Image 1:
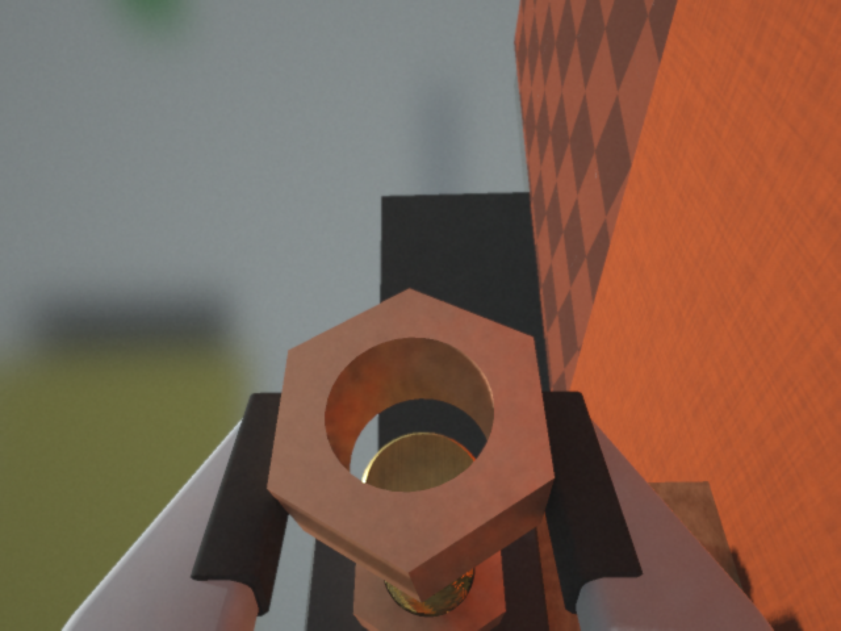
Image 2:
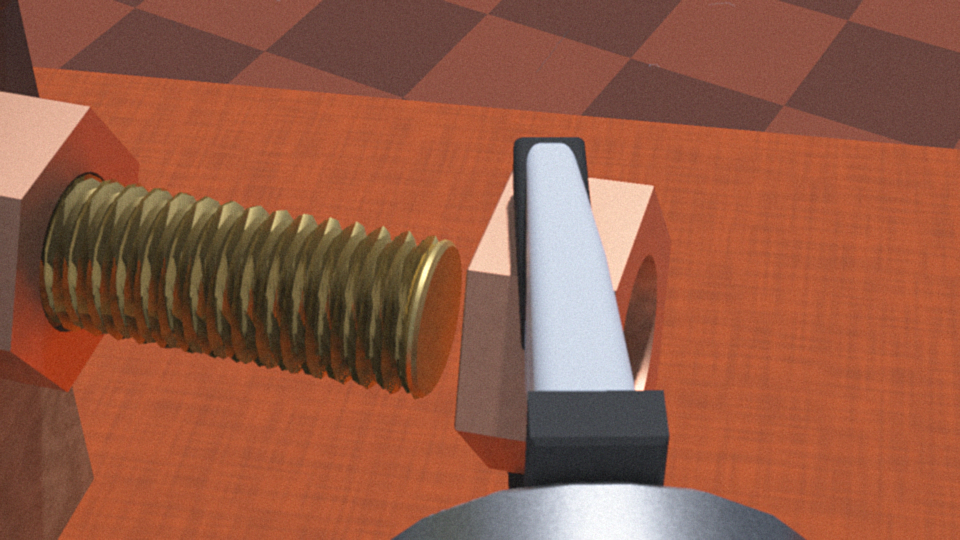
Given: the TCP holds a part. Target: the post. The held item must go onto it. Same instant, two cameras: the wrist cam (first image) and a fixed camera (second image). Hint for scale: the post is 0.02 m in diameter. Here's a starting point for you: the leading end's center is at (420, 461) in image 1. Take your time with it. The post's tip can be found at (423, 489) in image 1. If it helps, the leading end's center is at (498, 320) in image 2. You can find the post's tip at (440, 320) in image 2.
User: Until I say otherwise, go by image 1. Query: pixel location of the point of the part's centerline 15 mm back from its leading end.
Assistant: (410, 415)
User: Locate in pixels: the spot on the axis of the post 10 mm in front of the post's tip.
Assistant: (421, 463)
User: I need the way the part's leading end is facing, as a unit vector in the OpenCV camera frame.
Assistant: [0.08, 0.59, 0.80]
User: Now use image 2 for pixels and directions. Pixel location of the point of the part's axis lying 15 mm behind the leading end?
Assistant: (621, 338)
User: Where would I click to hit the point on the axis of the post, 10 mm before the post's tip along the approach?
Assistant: (520, 335)
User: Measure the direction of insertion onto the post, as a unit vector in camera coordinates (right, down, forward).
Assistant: [-0.96, -0.17, 0.22]
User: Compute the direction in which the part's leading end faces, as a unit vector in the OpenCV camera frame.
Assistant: [-0.96, -0.14, 0.26]
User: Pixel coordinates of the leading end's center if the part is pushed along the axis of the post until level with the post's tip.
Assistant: (443, 310)
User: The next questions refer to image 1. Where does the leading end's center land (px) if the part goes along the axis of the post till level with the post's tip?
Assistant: (421, 479)
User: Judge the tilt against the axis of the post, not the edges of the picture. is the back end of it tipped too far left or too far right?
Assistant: left
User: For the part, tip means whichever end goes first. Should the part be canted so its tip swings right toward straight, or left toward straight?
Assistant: Left
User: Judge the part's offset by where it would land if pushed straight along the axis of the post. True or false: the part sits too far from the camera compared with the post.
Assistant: True
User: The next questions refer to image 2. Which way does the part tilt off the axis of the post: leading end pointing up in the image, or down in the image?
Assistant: Down
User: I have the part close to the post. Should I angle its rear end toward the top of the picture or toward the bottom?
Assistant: Bottom
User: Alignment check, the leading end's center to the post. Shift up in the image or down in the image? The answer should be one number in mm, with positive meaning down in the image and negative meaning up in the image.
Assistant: 1.2
